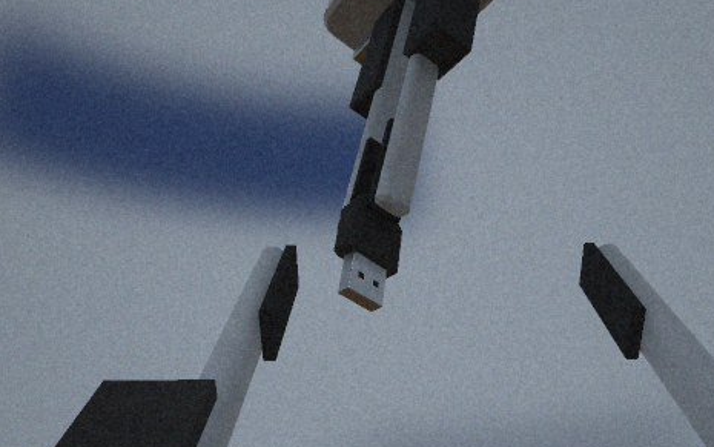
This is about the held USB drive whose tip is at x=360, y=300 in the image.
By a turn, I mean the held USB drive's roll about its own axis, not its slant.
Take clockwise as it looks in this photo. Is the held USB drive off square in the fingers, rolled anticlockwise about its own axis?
no
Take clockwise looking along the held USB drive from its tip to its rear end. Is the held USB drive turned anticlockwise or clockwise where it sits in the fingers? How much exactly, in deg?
7 deg clockwise
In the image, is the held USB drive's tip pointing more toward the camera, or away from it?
toward
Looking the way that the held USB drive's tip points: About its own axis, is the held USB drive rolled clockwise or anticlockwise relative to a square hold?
anticlockwise
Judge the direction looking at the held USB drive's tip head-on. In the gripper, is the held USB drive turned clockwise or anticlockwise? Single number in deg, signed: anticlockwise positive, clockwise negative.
-7
